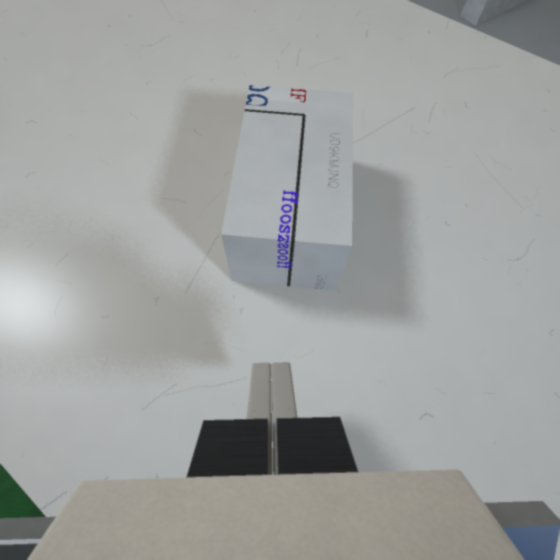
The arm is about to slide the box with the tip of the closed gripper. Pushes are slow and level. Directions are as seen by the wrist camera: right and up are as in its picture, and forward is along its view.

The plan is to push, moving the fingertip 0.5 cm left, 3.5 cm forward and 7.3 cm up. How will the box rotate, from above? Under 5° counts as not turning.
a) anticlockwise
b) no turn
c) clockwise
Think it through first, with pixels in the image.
The push goes from (271, 389) to (263, 212).
In the image, it goes mostly up.
The center of mass is at (292, 187). Projected to the push's height, it's at (293, 175).
The push's line passes left of the center of mass.
Pushing up, left of the center of mass, turns it clockwise.
Answer: c
